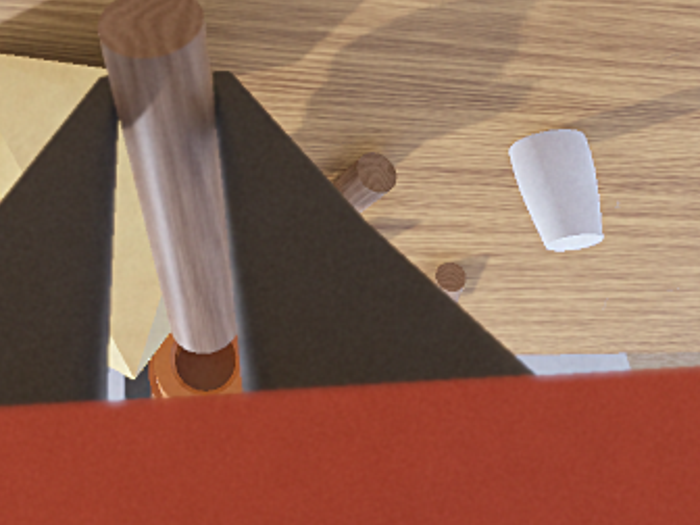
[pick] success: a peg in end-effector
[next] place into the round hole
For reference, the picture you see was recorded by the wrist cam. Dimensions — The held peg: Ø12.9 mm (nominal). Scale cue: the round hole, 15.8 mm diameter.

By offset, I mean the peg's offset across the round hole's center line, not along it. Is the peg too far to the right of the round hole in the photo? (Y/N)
N
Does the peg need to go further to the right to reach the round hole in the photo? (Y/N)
Y
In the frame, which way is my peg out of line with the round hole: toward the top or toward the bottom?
bottom
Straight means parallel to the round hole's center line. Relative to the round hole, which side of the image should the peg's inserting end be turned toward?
Left
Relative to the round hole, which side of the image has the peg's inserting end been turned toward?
Right
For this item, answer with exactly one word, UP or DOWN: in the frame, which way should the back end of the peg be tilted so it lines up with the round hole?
DOWN
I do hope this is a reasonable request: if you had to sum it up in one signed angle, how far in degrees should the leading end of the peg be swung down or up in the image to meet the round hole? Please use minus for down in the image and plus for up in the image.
+16°
